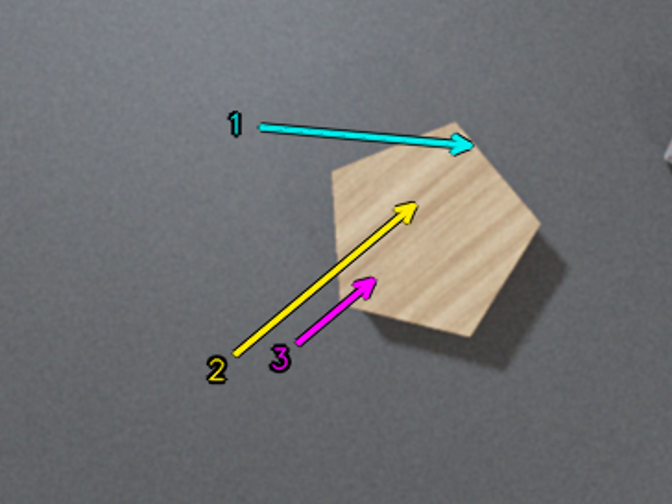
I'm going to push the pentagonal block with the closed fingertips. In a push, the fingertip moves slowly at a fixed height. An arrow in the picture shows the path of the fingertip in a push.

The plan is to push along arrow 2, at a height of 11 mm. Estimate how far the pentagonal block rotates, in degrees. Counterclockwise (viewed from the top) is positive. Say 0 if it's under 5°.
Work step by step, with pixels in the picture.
The push goes from (236, 353) to (413, 206).
In the picture, it goes mostly right.
The center of mass is at (430, 234).
The push's line passes above the center of mass.
Pushing right, above the center of mass, turns it clockwise.
Answer: -27
